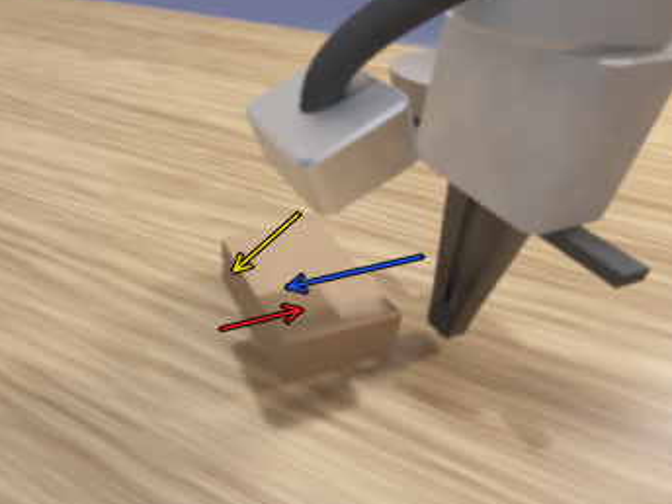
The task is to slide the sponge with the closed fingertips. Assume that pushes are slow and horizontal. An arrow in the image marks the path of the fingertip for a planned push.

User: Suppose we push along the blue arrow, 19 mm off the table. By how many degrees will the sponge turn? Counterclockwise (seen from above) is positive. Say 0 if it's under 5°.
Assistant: 0
